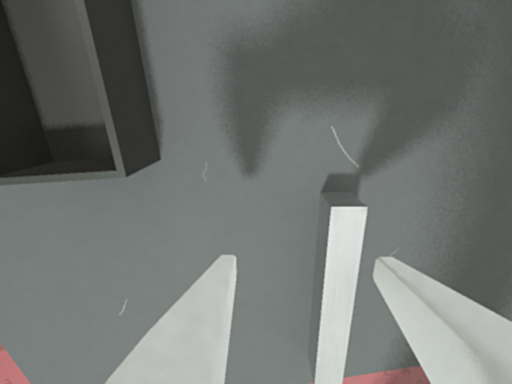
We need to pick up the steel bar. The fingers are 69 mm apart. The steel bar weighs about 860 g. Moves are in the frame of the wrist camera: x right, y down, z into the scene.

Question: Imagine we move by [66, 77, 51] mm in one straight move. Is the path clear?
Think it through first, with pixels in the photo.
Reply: Path of the gripper's tip: [305, 266] to [383, 354]
Height above the table: 70 mm to 45 mm
Nothing is in the way.
Answer: Yes.

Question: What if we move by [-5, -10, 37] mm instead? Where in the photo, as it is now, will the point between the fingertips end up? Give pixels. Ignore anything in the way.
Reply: [285, 233]

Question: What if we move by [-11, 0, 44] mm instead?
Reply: [275, 247]

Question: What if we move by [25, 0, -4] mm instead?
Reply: [357, 268]

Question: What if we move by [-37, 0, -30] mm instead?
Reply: [222, 291]
